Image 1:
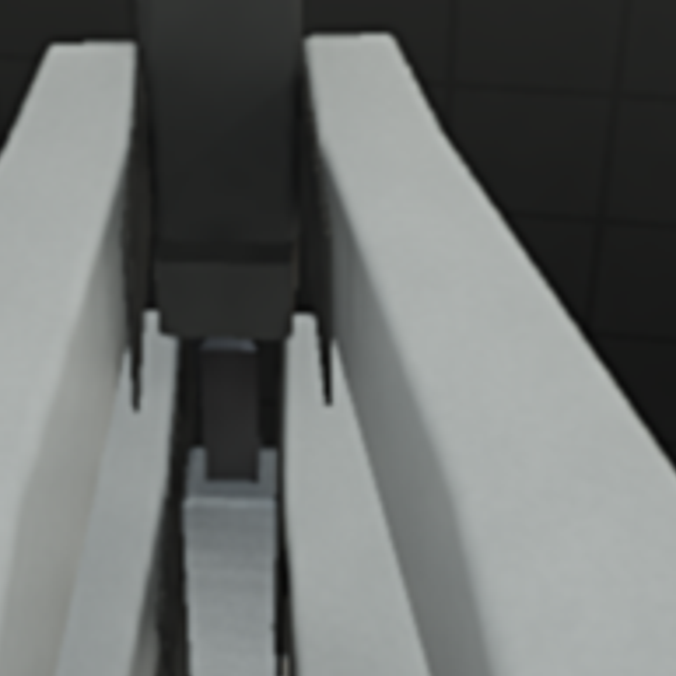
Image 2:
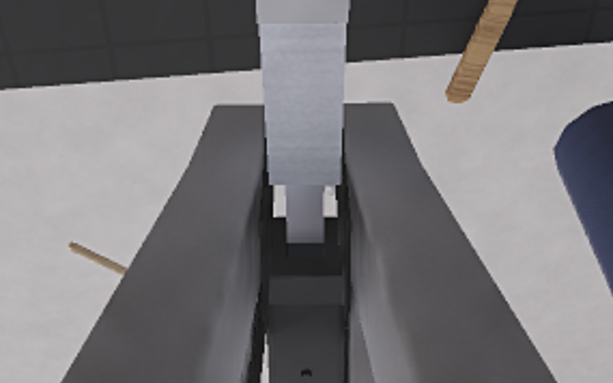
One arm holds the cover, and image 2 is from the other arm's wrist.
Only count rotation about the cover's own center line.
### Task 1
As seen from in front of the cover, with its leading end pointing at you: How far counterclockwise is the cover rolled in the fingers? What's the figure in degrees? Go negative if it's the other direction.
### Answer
4.8
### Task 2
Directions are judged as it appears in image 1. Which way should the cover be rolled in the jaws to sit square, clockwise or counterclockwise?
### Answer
Counterclockwise
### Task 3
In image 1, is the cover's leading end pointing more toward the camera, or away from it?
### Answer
Away
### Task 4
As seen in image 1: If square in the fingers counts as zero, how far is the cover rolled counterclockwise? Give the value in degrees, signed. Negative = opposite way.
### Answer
-4.8
